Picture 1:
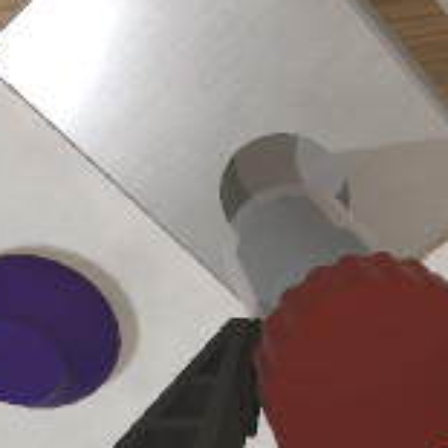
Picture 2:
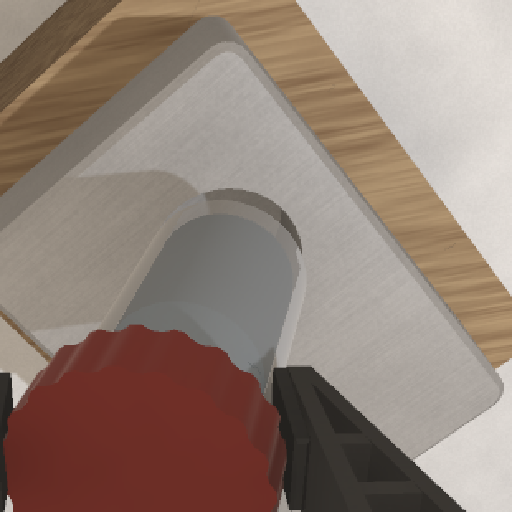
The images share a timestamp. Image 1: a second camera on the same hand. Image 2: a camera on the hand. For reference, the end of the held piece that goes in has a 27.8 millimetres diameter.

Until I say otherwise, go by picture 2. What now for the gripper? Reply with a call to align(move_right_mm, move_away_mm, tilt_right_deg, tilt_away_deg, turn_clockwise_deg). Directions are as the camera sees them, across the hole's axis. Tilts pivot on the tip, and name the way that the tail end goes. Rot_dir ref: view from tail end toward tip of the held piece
align(0.6, 5.1, 16, 2, 0)
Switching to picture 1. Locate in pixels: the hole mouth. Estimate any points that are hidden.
(285, 197)
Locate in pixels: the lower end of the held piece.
(290, 247)
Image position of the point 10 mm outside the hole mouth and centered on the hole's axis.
(282, 213)
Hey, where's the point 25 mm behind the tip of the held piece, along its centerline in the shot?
(320, 292)
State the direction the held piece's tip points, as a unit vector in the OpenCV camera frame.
[-0.33, -0.42, 0.84]
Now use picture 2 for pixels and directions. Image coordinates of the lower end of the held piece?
(226, 274)
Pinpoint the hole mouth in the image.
(226, 262)
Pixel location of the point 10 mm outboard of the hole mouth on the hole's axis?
(232, 283)
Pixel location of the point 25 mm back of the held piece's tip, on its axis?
(196, 344)
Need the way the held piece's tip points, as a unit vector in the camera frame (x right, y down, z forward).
[0.22, -0.52, 0.83]
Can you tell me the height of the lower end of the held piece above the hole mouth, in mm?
17
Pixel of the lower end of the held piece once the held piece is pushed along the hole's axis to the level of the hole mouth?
(217, 239)
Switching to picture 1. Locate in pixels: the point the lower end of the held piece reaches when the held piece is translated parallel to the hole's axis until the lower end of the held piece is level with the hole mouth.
(295, 217)
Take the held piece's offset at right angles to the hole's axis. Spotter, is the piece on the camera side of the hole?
No
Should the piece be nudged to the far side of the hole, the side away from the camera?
No
